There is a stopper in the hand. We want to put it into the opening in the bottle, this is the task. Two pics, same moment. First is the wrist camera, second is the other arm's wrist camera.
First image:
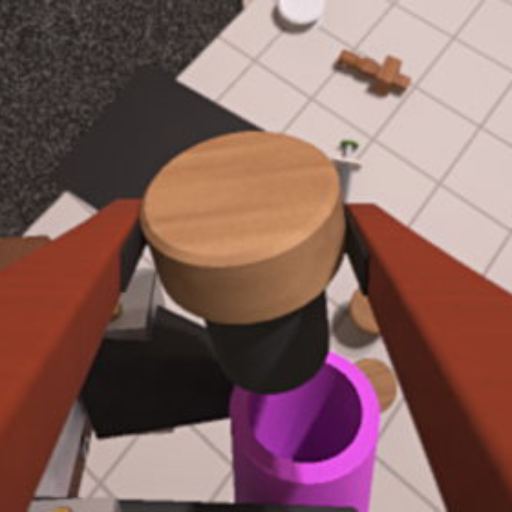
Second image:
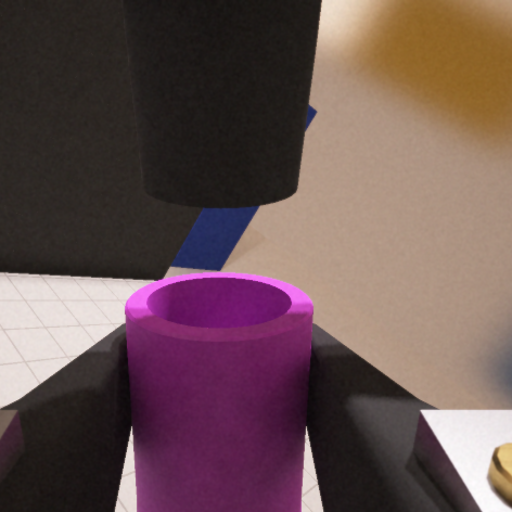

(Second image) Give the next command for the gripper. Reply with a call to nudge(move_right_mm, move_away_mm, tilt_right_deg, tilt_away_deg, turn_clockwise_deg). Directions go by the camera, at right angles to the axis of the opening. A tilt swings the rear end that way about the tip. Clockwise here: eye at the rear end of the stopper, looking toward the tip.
nudge(-0.2, 5.6, 0, 9, 0)
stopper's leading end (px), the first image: (274, 343)
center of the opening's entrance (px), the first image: (304, 406)
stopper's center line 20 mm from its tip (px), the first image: (254, 260)
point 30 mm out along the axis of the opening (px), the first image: (308, 292)
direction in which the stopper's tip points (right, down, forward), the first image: [0.17, 0.85, 0.50]
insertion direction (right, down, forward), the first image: [0.01, 0.86, 0.50]
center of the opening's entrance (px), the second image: (219, 299)
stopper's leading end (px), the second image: (220, 184)
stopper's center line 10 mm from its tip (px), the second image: (220, 102)
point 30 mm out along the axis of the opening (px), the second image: (219, 85)
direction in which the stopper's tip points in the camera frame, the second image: [-0.01, 0.90, 0.44]
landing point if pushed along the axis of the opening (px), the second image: (220, 313)
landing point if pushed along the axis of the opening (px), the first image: (274, 407)
